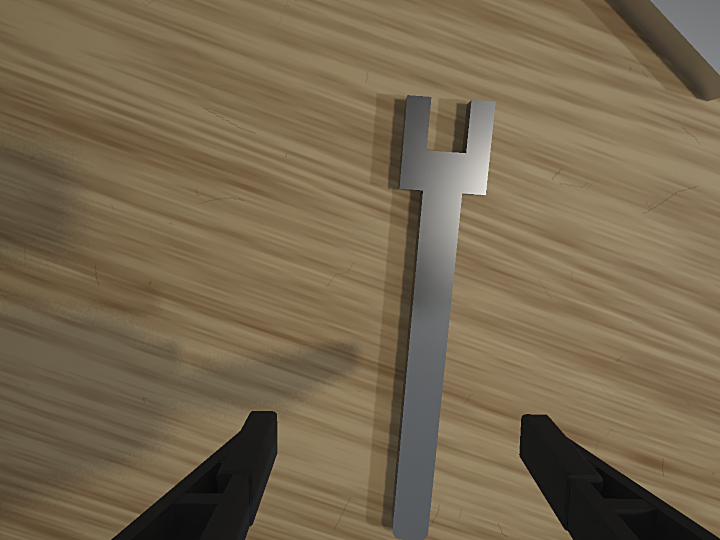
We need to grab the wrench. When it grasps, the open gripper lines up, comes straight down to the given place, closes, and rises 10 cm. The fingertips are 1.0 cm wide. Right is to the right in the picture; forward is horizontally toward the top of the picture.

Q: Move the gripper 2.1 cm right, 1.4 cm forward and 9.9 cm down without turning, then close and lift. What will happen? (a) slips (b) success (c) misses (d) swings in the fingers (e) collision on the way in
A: b
